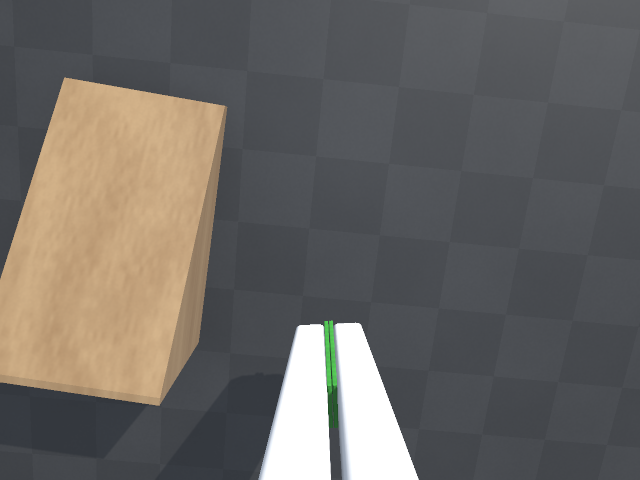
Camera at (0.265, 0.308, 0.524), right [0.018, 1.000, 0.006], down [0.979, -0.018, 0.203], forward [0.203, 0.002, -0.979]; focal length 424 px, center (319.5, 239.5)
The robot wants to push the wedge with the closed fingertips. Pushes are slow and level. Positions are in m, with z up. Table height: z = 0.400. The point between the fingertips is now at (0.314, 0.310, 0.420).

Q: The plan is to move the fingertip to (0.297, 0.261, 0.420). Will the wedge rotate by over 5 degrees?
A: No
